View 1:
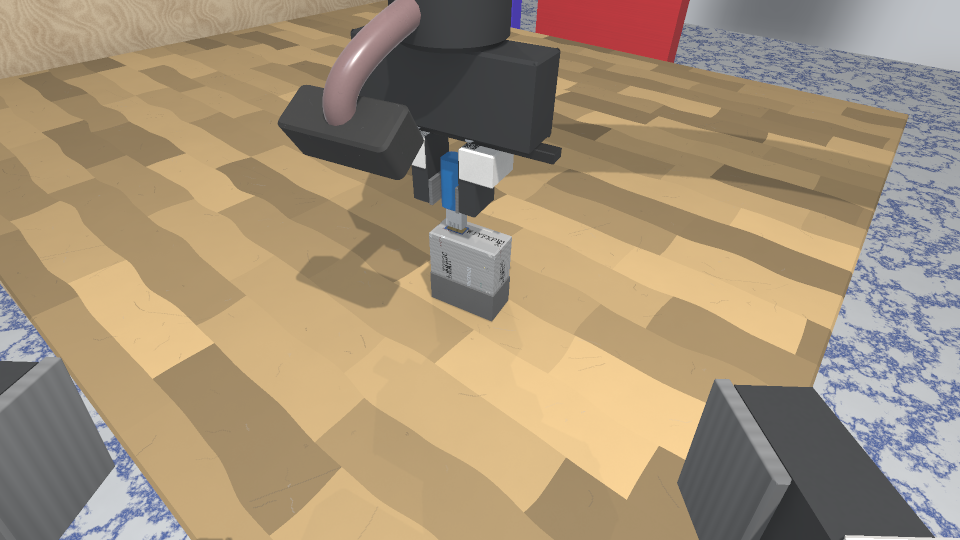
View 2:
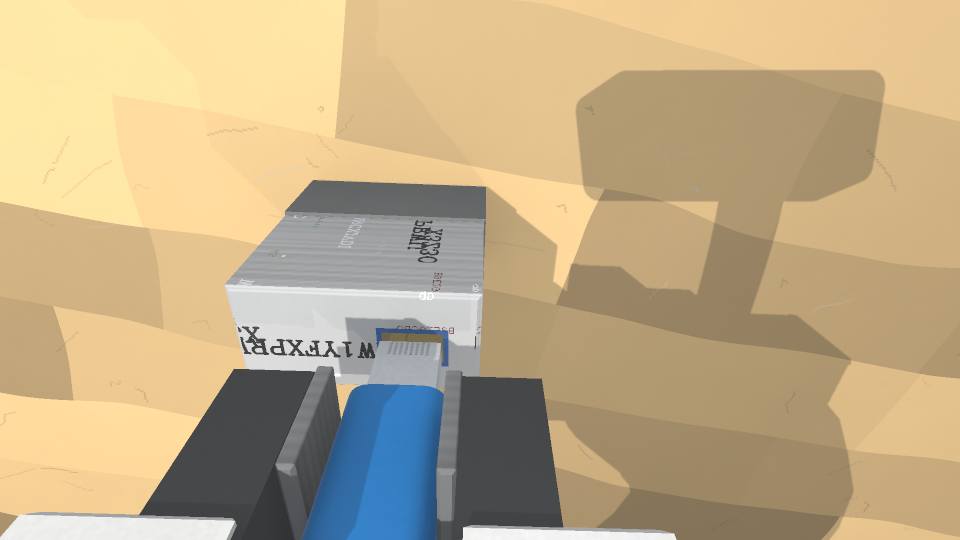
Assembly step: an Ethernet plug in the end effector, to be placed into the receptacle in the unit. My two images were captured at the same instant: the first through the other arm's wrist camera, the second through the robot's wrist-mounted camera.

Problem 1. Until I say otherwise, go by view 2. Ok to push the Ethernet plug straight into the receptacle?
Yes. It's lined up and straight, so push it straight in.
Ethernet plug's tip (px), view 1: [456, 225]
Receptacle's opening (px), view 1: [456, 228]
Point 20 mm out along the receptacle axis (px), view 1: [456, 201]
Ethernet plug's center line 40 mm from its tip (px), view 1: [455, 169]
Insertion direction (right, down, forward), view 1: [-0.02, 0.77, 0.64]
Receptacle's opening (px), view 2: [412, 347]
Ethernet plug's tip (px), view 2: [411, 354]
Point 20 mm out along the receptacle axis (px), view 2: [396, 425]
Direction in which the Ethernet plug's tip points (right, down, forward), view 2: [0.01, -0.50, 0.87]
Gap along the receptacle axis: 0.0023 m
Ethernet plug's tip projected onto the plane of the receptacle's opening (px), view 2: [412, 347]
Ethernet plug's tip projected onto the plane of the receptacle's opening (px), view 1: [456, 228]

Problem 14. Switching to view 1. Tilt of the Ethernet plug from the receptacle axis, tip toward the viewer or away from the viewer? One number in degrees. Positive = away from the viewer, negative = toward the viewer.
0
